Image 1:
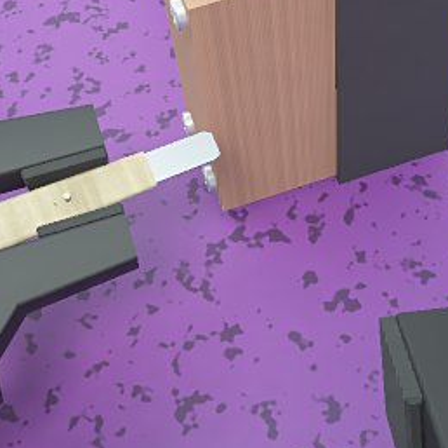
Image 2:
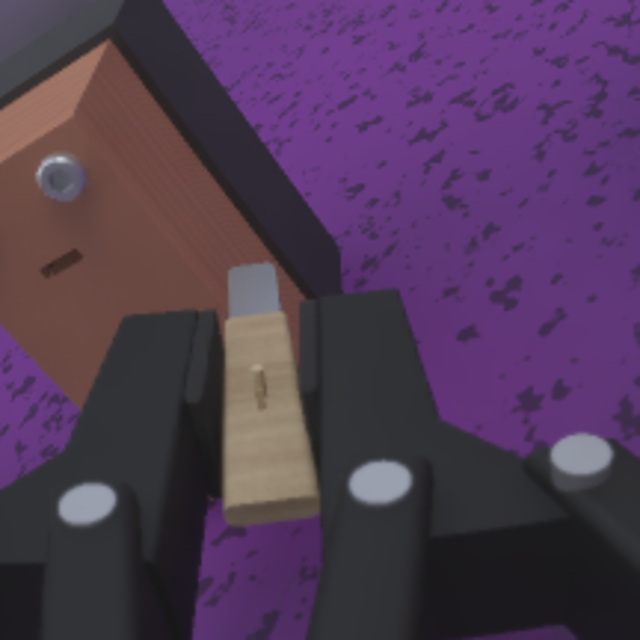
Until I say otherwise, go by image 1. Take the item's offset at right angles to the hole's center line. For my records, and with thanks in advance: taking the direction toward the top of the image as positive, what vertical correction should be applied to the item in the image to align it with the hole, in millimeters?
+23.9 mm
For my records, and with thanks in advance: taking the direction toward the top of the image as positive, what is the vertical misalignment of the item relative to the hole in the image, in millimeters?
-23.9 mm
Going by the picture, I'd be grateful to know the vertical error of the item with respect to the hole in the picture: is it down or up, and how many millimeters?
Down, 23.9 mm
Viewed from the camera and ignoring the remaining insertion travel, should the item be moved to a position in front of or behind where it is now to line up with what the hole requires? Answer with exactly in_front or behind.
behind
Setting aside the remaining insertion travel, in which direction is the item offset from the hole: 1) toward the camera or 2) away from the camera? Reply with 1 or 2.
1
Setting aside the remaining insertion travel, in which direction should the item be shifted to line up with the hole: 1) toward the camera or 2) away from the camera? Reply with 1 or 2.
2
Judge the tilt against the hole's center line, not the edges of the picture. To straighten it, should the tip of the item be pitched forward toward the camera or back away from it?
The tip should be pitched forward toward the camera.
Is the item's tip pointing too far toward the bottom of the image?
No
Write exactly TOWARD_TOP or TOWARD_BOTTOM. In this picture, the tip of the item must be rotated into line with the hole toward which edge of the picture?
TOWARD_BOTTOM
